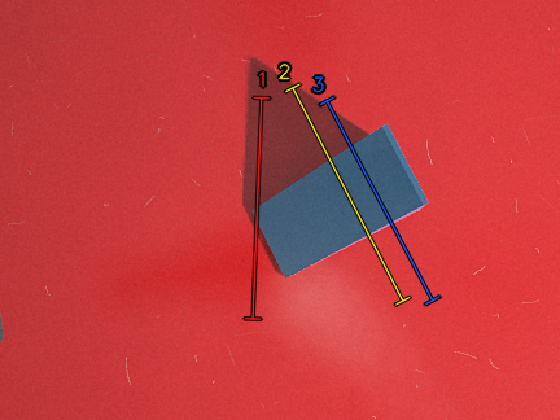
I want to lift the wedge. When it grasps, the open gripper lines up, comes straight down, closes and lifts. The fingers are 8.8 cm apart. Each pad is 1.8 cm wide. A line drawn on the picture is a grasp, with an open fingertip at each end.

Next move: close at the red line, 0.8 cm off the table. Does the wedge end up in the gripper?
No
